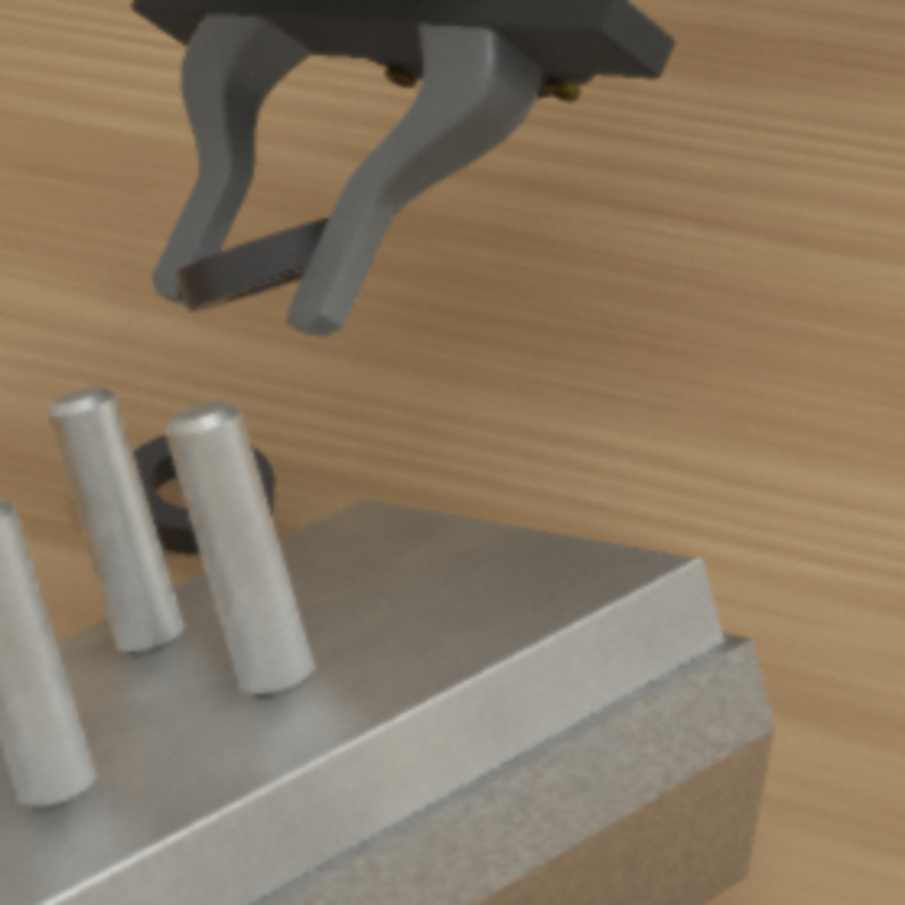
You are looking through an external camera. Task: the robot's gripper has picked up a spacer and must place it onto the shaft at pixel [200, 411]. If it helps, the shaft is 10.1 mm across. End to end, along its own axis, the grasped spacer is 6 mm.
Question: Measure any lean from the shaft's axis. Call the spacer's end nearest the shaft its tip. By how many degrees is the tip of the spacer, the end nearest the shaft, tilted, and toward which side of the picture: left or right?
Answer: 2° to the right
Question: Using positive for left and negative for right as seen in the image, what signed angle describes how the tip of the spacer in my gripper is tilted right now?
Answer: -2°
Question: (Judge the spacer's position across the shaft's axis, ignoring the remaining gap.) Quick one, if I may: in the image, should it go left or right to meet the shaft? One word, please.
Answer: left
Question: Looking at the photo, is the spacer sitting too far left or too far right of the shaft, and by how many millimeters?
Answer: Too far right, 15 mm
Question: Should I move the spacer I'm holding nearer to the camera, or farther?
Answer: I should move it nearer.
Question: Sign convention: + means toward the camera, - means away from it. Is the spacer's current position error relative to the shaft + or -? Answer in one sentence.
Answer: The error is -.
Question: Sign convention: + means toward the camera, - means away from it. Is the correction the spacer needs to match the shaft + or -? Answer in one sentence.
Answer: The correction is +.
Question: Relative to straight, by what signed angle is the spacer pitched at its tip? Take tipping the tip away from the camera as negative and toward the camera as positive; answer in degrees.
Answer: +14°
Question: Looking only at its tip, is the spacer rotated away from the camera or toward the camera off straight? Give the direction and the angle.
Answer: Toward the camera, 14°
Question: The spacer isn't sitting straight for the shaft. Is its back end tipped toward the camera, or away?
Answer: Away
